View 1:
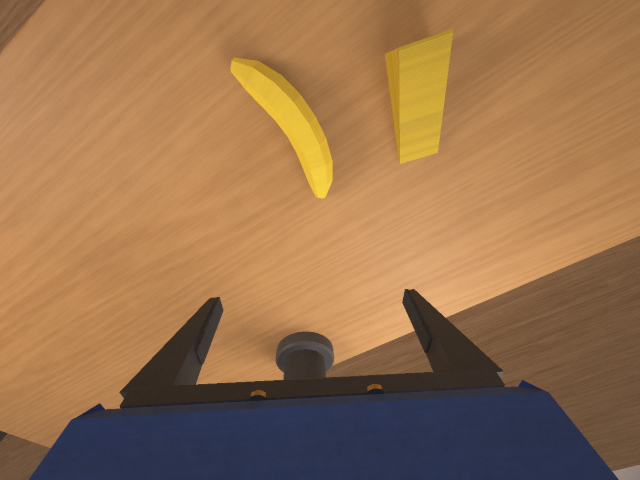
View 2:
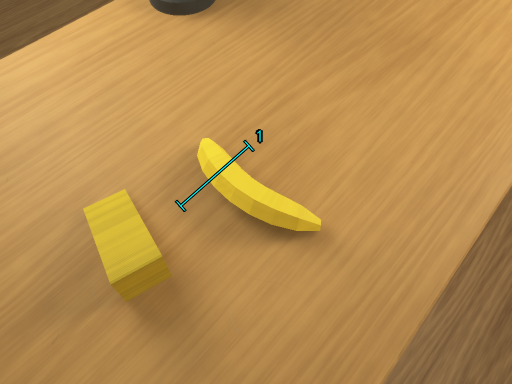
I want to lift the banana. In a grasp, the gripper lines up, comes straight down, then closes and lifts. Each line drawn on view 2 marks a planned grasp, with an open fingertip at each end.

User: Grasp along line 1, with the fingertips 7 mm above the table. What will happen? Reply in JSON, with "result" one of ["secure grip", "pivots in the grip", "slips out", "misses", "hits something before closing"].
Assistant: {"result": "secure grip"}
